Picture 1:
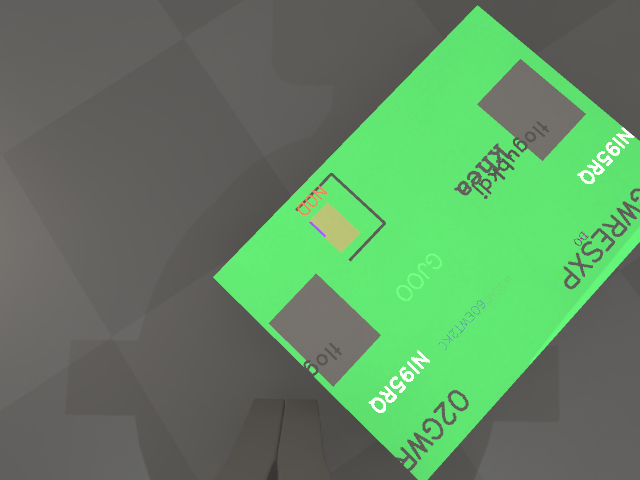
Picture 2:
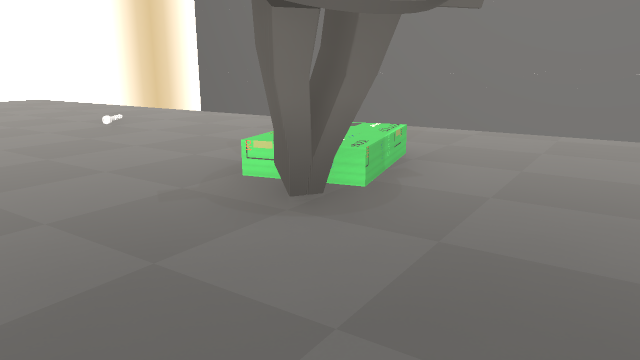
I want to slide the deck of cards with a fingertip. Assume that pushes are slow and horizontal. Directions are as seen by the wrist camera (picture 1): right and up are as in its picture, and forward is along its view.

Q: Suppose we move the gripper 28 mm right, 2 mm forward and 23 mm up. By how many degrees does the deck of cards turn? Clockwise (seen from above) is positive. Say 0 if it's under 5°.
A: -10
